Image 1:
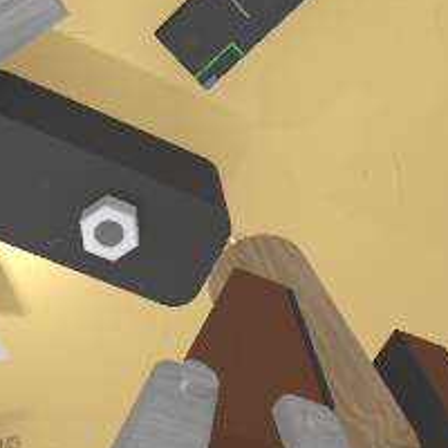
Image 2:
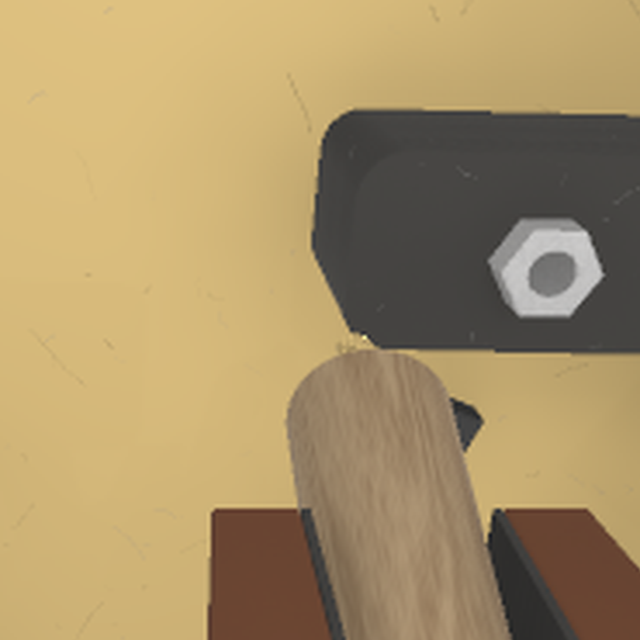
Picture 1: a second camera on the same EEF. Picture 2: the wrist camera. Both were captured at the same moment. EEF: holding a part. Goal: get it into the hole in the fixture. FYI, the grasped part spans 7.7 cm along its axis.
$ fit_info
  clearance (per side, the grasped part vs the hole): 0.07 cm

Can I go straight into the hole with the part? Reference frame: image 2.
No. Tilt the part's tail end 5° right and 5° up in the image, pivoting on its tip. Shift the part 30.1 mm right and 11.4 mm up in the image. Then push it straight in.

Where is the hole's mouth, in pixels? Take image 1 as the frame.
(109, 234)

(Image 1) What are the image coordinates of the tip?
(238, 243)

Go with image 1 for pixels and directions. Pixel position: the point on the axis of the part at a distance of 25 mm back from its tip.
(264, 290)

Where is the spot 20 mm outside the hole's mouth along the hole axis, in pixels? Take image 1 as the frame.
(103, 273)

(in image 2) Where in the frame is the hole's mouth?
(553, 275)

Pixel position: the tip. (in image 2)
(354, 350)

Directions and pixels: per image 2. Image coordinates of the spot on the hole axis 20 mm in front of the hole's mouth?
(606, 323)

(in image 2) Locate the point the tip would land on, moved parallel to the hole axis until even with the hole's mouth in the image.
(351, 344)

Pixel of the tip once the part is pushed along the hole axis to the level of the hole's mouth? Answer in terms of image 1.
(237, 238)
